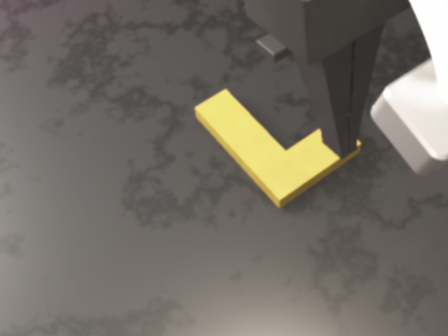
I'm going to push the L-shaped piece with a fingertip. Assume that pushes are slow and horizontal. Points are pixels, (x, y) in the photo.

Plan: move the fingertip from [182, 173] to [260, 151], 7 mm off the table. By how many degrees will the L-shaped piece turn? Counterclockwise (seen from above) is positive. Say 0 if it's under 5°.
0

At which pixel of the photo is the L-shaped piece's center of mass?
[274, 147]

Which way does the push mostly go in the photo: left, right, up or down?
right
